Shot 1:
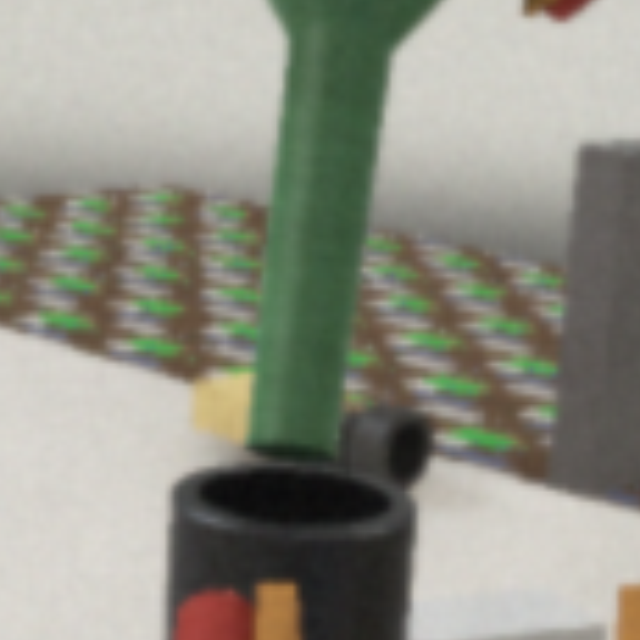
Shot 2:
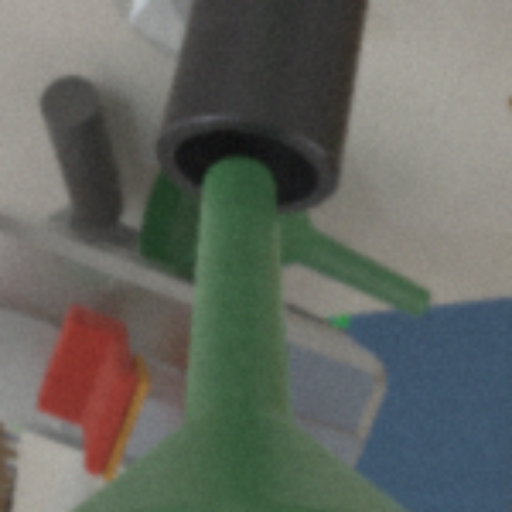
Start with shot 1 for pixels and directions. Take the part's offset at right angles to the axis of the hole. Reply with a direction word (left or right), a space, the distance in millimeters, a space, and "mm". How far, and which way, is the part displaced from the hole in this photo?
left 0.8 mm
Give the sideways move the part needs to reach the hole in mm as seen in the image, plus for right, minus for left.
+0.8 mm
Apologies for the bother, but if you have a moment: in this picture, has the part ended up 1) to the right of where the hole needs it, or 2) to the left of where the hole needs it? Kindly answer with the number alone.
2
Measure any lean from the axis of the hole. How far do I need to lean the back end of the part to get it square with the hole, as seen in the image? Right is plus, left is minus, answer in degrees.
-3.0°
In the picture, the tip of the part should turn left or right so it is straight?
right
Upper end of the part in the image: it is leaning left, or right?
right
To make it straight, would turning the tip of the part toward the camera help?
No
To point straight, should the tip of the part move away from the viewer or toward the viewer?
away
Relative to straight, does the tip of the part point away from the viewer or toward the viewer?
toward
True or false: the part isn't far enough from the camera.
False
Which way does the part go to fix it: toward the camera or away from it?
Toward the camera, 2.2 mm.
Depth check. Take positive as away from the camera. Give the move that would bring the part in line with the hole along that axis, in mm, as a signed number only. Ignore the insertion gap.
-2.2
